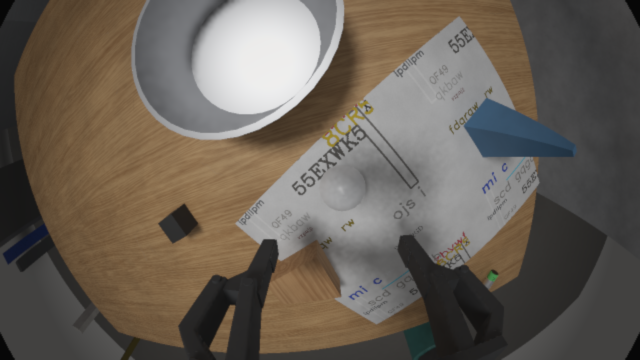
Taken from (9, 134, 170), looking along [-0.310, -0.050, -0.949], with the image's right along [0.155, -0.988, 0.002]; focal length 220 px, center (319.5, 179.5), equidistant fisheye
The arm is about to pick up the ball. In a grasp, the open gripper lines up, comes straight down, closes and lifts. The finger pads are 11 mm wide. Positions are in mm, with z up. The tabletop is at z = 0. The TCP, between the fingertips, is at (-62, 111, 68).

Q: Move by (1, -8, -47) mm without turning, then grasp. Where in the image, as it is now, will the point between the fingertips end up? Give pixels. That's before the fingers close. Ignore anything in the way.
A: (345, 209)

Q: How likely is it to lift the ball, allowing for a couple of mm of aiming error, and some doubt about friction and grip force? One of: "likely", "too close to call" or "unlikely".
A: unlikely

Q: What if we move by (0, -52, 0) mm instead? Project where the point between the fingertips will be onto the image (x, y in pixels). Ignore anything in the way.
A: (420, 252)

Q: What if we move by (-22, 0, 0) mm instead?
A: (332, 274)
